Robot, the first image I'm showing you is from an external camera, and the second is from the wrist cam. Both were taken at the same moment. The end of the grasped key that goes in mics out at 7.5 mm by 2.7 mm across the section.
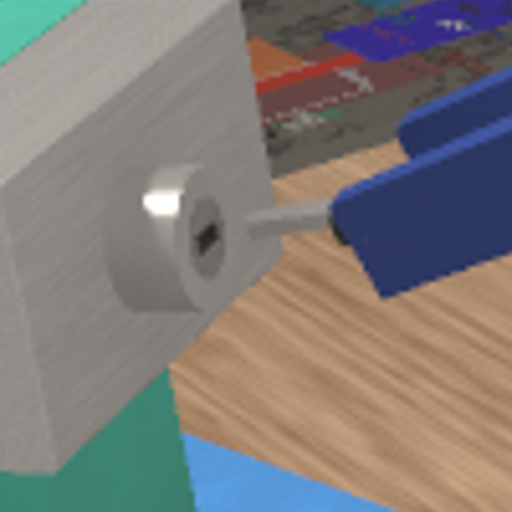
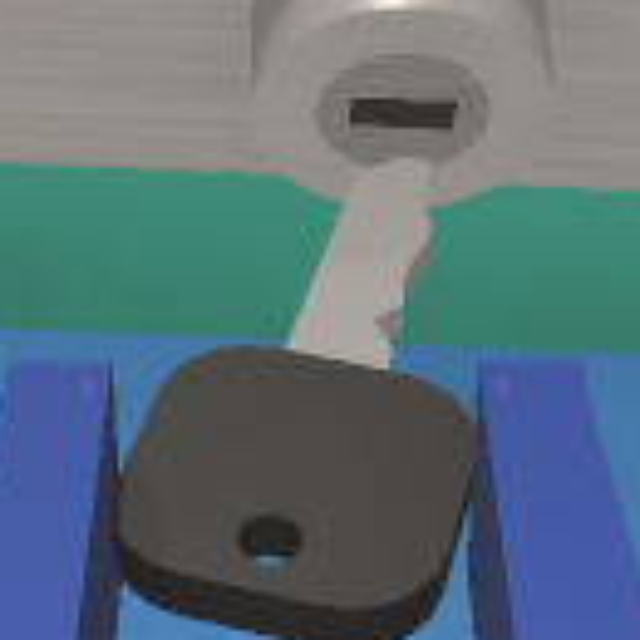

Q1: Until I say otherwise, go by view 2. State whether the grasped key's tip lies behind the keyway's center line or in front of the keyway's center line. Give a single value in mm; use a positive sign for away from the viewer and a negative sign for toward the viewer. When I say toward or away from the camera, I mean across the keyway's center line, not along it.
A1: -2.4
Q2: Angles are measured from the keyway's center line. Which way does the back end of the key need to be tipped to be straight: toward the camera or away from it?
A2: The back end needs to be tipped away from the camera.
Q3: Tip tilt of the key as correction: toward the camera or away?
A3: As correction, the tip should be tilted 14° toward the camera.
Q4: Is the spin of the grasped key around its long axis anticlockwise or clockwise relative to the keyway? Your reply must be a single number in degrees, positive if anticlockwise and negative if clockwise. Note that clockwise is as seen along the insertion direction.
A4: 4
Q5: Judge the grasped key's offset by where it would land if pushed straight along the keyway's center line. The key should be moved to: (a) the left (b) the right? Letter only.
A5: a
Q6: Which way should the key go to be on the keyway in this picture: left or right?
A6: left
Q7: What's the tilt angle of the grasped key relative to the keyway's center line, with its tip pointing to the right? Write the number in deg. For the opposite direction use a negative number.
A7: 14
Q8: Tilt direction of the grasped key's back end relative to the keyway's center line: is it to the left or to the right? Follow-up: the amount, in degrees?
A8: 14° left
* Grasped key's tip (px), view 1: (251, 222)
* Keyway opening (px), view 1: (207, 238)
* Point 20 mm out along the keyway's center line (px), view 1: (318, 237)
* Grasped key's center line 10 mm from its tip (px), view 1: (294, 216)
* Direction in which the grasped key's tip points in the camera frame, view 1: [-0.73, -0.01, 0.69]
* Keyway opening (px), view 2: (402, 113)
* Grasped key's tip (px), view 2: (415, 174)
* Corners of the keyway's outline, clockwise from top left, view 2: (352, 96), (457, 101), (452, 129), (348, 125)
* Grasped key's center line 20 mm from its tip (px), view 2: (350, 345)
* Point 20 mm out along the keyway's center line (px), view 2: (411, 322)
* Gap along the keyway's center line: 8.2 mm
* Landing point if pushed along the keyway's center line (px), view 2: (411, 92)
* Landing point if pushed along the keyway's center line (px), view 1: (205, 223)
